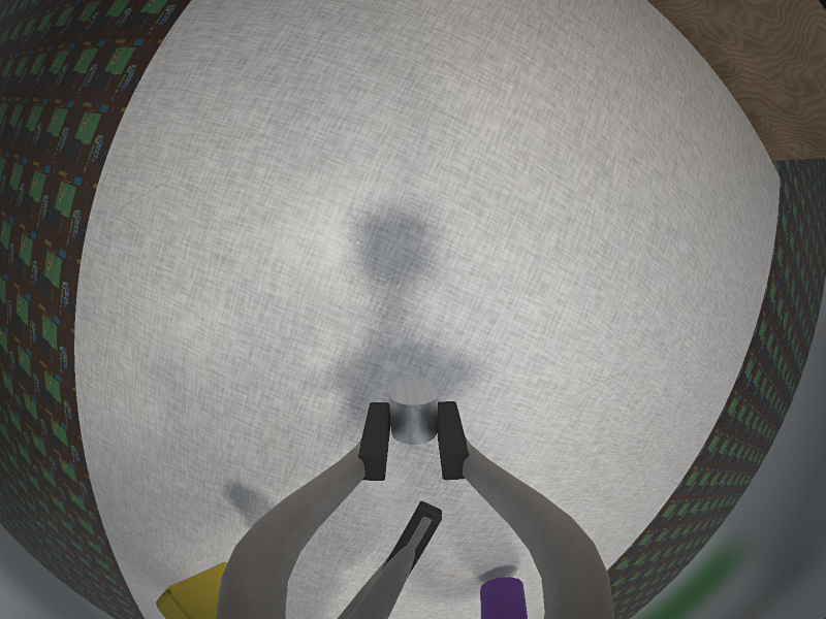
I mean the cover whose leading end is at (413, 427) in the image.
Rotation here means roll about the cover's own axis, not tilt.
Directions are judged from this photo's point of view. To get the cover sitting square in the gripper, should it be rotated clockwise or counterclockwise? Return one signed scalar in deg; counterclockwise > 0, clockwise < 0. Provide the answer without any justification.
-7

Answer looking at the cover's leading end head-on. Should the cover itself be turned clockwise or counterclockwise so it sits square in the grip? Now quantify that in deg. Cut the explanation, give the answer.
7° counterclockwise

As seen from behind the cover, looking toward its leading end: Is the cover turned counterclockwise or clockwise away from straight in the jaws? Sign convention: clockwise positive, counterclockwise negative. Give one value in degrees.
-7
